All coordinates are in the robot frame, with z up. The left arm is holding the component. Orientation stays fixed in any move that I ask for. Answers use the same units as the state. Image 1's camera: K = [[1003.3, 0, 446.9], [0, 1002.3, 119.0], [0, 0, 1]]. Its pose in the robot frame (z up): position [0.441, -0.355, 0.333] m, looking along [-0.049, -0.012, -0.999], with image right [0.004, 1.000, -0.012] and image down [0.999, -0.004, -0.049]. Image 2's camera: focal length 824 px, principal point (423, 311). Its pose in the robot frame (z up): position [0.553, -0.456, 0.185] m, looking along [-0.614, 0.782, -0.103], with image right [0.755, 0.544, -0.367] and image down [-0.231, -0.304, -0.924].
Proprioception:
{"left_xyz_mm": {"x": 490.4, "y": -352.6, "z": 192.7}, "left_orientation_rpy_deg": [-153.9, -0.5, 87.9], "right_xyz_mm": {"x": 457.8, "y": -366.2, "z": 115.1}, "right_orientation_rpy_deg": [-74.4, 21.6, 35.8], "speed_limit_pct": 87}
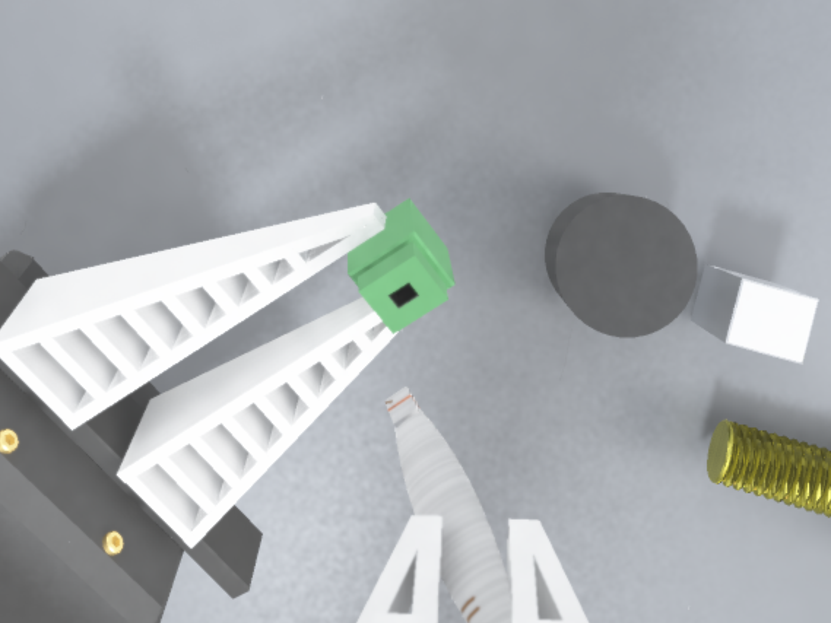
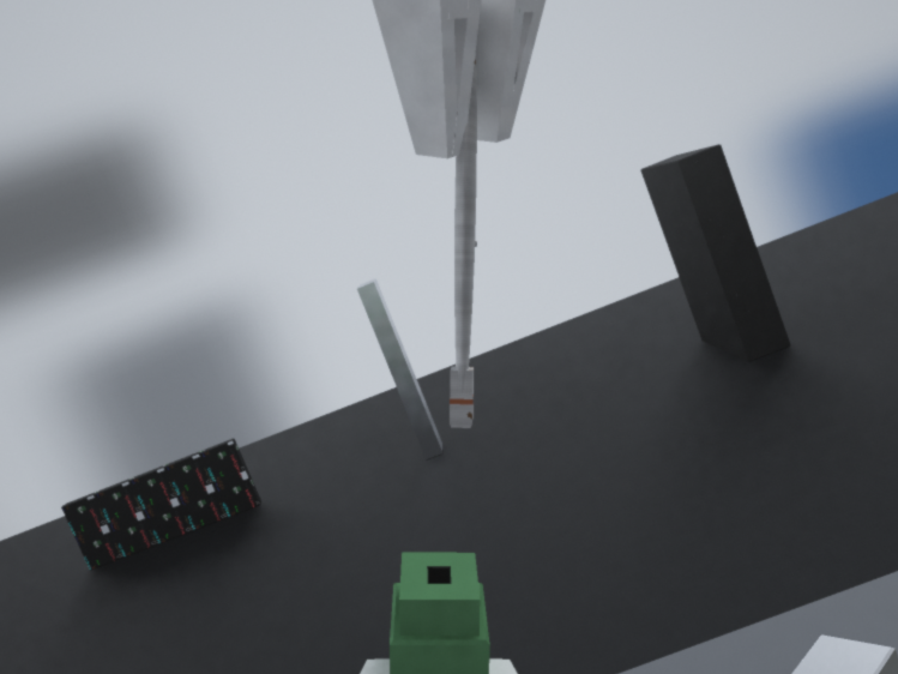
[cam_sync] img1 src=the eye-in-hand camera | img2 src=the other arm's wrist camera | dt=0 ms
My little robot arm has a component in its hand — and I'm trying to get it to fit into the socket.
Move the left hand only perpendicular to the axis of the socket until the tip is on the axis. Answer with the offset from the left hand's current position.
{"x": -4.8, "y": 2.4, "z": 1.7}
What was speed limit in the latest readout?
87%
